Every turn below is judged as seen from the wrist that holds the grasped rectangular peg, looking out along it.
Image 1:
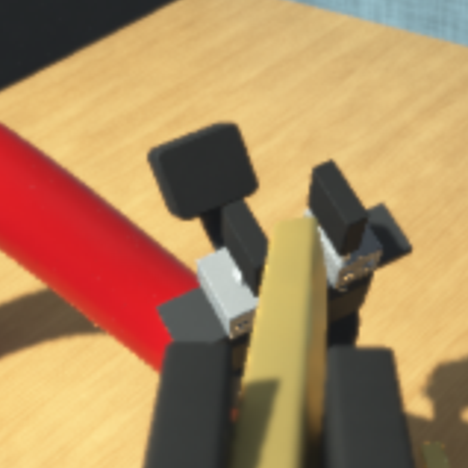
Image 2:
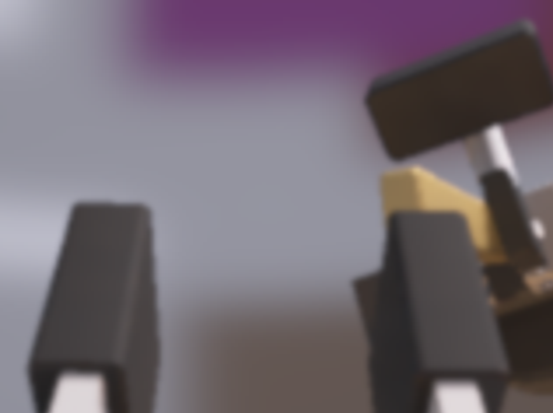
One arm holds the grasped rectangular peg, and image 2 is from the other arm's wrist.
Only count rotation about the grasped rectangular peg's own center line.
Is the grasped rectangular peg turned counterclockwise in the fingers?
yes
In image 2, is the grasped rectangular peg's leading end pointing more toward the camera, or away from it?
toward
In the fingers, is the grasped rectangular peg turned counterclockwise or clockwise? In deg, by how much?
12 degrees counterclockwise
